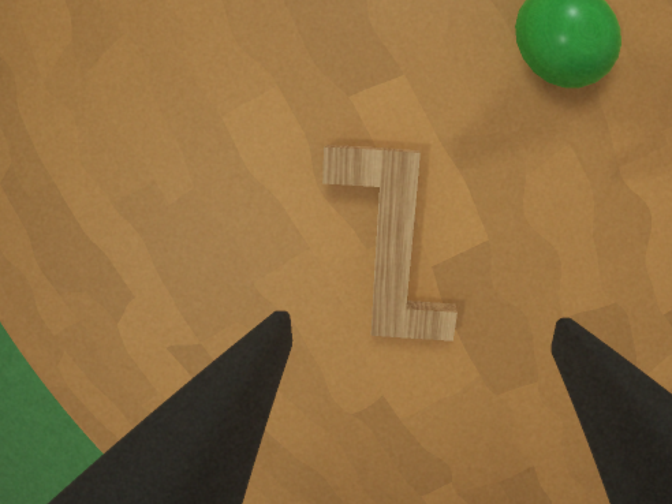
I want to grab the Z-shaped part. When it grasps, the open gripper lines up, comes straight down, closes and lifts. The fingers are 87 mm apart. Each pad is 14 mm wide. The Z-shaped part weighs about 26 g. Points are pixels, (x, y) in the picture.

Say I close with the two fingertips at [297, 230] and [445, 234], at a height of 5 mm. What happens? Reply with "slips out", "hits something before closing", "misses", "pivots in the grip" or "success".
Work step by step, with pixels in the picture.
Way in: clear.
The fingers overlap it by 7 mm from their tips.
Width at the pads: 21 mm
Once gripped, the pads press on it head-on.
Weight: about 26 g
Center of mass: [393, 247], 9 mm horizontally from the middle of where it's gripped
The pads can hold that.
Answer: success
